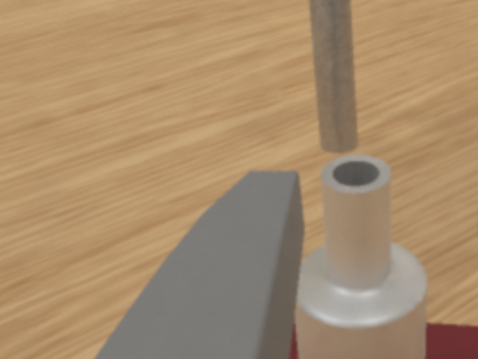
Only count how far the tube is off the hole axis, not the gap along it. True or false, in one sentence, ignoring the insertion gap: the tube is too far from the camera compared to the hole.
False, it is not too far from the camera.

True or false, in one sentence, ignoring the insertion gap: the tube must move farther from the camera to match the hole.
True, it must move farther from the camera.

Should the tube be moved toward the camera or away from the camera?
away from the camera

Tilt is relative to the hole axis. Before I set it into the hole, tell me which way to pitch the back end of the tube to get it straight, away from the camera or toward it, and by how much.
Toward the camera by 4°

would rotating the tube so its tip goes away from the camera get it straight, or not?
yes

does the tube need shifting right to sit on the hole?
yes

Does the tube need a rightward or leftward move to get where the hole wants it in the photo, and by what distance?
Rightward, 3.8 mm

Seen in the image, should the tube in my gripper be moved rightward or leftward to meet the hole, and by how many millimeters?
Rightward, 3.8 mm
